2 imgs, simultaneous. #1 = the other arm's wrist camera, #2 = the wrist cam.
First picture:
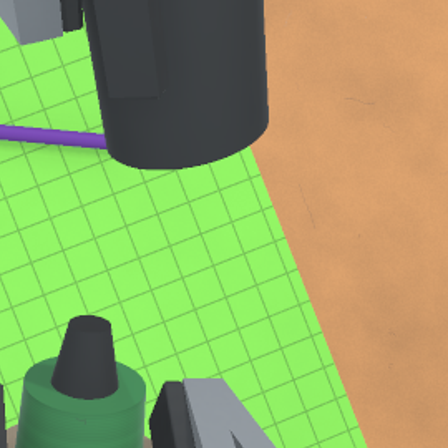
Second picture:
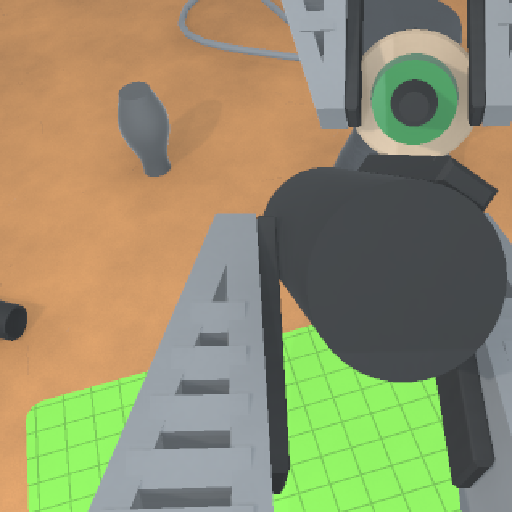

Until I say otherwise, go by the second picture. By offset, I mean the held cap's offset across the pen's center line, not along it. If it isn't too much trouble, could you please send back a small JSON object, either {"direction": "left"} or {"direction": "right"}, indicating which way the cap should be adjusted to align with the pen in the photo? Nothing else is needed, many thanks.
{"direction": "right"}

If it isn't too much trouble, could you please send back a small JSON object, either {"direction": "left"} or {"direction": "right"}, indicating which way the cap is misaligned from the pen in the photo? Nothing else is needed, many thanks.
{"direction": "left"}

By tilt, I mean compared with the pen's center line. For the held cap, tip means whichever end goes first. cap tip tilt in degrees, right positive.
-16

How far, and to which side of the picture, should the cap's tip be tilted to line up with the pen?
16° to the right

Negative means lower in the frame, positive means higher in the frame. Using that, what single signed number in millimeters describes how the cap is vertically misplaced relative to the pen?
-15 mm

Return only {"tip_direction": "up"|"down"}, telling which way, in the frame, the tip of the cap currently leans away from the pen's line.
{"tip_direction": "down"}
